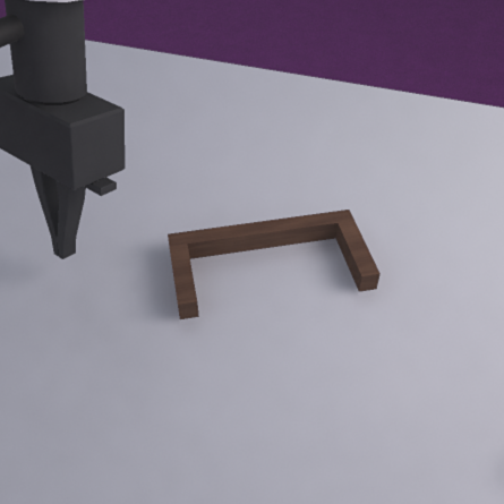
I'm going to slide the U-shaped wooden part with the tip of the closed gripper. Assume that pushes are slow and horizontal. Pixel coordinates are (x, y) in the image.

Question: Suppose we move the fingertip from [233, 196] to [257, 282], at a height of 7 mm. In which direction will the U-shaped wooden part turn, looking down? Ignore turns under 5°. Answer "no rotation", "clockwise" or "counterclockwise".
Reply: counterclockwise
